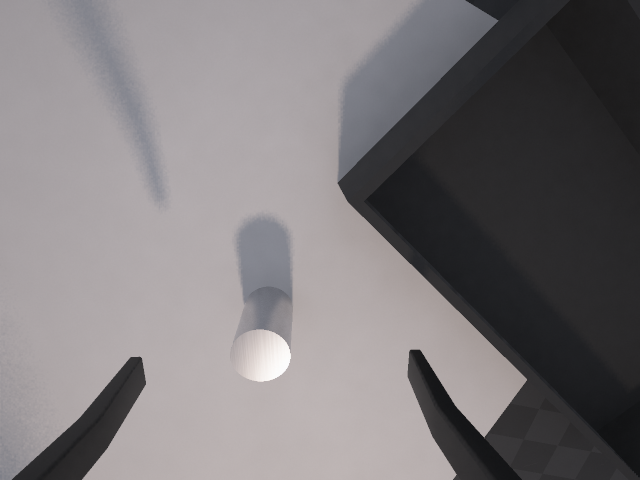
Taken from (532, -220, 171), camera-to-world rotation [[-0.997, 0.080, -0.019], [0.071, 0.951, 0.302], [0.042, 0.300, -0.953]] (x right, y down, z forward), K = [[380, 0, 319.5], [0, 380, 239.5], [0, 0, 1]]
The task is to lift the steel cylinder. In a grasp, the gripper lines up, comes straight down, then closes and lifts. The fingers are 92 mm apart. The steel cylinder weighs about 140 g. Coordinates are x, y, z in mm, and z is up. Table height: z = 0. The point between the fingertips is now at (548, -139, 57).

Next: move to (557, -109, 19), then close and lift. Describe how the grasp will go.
The fingers miss it, and close on air.

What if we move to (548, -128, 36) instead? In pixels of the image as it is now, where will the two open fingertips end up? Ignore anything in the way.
(170, 360) and (395, 354)

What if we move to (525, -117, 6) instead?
(242, 338) and (427, 333)
